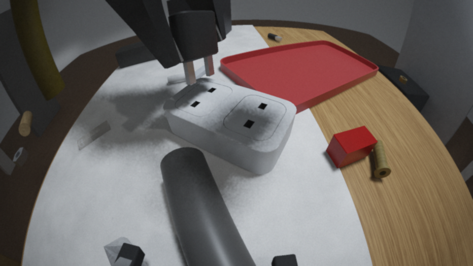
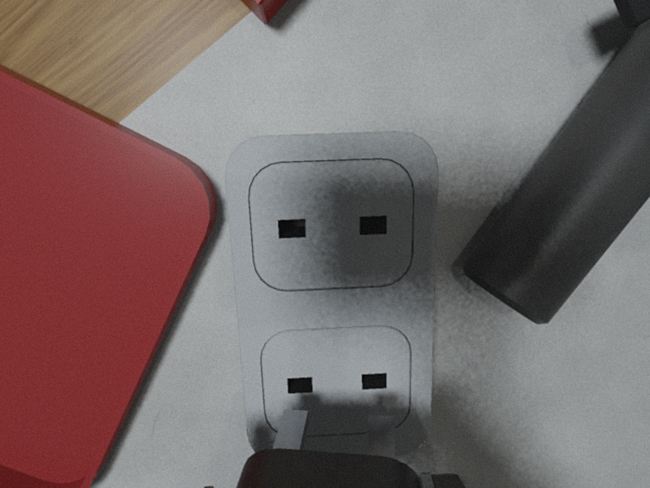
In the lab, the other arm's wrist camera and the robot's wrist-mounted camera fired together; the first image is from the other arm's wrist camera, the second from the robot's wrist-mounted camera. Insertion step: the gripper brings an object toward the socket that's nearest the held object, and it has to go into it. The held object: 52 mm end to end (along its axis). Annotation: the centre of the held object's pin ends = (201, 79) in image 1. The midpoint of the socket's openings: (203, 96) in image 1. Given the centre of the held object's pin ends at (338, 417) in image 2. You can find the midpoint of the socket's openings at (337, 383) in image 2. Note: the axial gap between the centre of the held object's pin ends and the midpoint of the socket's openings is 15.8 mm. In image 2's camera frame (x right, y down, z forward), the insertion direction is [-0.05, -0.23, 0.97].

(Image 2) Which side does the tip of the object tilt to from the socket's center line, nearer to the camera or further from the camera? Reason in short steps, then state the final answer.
Tip at (338, 417)
10 mm back along its center line: (334, 448)
If it were straight, that would be at (341, 443)
The difference has a component of 5.3 px further from the camera
At about 3.63 px/mm, that's 5.3 / 3.63 = 1.5 mm
Its back end leans asin(1.5 / 10) = 9° that way, so its tip points nearer to the camera
=> nearer
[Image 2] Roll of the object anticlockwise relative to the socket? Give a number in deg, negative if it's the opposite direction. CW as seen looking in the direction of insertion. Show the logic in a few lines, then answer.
Across its tip, its midline runs from (285, 413) to (393, 420)
Matched to the socket, that would run from (285, 413) to (393, 420)
So it's rolled about 0°
=> 0
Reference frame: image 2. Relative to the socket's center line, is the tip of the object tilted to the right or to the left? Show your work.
Tip at (338, 417)
10 mm back along its center line: (334, 448)
If it were straight, that would be at (341, 443)
The difference has a component of 8.0 px to the left
At about 4.21 px/mm, that's 8.0 / 4.21 = 1.9 mm
Its back end leans asin(1.9 / 10) = 11° that way, so its tip points to the right
=> right
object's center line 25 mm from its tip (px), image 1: (196, 47)
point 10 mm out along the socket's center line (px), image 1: (202, 86)
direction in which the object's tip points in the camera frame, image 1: [0.08, 0.84, 0.54]
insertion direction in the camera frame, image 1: [0.03, 0.69, 0.73]
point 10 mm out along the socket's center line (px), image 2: (340, 403)
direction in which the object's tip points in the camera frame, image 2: [0.13, -0.39, 0.91]
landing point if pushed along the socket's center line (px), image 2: (334, 384)
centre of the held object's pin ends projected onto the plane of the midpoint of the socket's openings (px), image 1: (204, 96)
